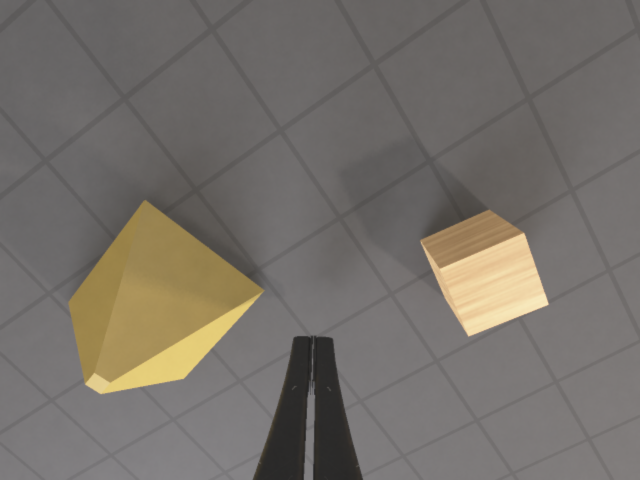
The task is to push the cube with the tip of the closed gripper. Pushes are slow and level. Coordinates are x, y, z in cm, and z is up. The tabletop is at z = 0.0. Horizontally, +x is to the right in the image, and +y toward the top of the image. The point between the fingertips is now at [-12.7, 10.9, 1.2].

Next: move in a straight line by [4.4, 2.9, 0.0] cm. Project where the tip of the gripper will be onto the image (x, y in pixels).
[471, 252]

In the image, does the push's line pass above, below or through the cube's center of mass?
Above it

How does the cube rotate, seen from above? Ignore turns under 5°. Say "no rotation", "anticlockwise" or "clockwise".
clockwise
